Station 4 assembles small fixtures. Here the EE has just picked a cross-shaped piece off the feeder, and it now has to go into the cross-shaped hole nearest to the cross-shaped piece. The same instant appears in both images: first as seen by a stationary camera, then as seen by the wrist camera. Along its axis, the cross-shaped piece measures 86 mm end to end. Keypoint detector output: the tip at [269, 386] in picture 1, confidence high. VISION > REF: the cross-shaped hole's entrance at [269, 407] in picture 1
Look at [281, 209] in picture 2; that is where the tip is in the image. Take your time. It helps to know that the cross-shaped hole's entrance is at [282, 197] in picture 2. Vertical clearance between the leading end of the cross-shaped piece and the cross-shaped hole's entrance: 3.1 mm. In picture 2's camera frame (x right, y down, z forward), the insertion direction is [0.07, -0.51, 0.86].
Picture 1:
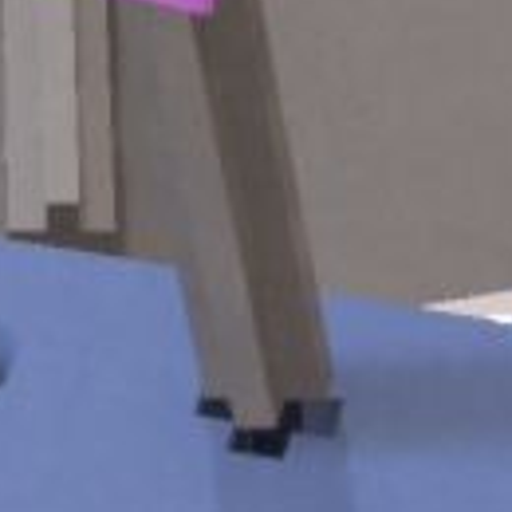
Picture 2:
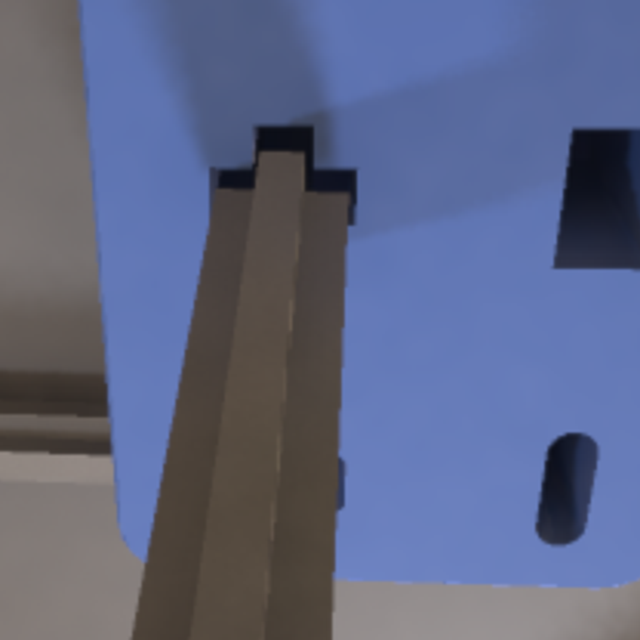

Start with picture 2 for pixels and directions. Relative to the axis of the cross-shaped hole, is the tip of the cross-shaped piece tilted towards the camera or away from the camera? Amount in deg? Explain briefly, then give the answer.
Tip at [281, 209]
30 mm back along its center line: [258, 416]
If it were straight, that would be at [272, 355]
The difference has a component of 66.0 px away from the camera
At about 10.69 px/mm, that's 66.0 / 10.69 = 6.2 mm
Its rear end leans asin(6.2 / 30) = 12° that way, so its tip points towards the camera
Final answer: towards, 12°
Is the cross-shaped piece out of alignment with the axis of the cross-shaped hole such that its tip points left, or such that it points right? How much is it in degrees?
right, 1°
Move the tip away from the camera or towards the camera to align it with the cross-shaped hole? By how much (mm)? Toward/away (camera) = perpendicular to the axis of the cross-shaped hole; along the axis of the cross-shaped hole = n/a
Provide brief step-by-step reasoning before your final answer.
Picture 2: tip at [281, 209], cross-shaped hole at [282, 197]
Picture 1: tip at [269, 386], cross-shaped hole at [269, 407]
Let g be the gap along the axis, d the offset away from picture 2's camera, and s the offset to the right in picture 2
s ≈ 0.0 mm
In picture 2 it looks 1.2 mm out along the axis: 0.37 g + 0.93 d = 1.2
In picture 1 it looks 2.2 mm out along the axis: 0.73 g + 0.16 d - 0.67 s = 2.2
Solving: g = 3.0 mm, d = 0.1 mm
Final answer: towards, 0.1 mm
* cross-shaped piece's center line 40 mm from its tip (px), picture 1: [205, 80]
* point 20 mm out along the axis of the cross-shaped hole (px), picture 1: [275, 267]
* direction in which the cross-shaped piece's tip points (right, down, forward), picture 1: [0.18, 0.76, 0.63]
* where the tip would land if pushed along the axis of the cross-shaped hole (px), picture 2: [282, 198]
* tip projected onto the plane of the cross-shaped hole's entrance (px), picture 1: [268, 407]
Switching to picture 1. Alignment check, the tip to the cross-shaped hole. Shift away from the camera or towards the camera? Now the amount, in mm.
0.0 mm
